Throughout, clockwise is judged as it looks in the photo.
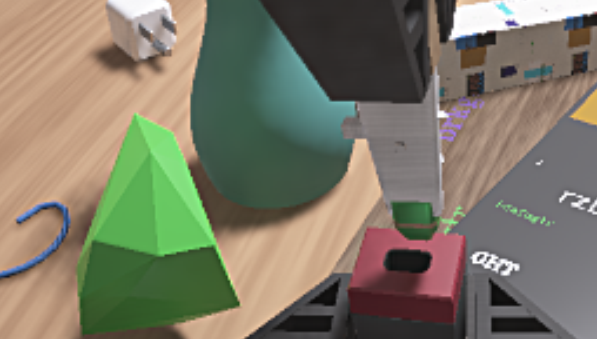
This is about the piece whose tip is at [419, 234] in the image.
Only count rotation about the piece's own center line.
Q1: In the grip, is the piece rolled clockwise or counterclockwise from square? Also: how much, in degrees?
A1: 0 deg
